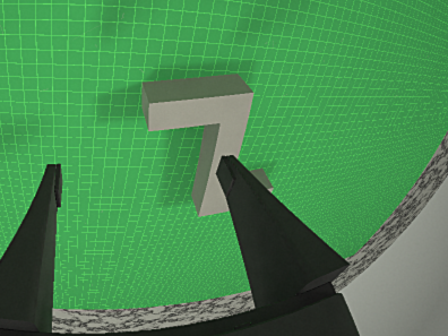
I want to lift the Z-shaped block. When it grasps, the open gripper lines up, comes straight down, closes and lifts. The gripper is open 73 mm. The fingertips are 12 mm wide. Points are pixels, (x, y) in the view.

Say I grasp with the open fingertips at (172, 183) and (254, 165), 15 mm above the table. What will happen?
It's held firmly, and lifts cleanly.
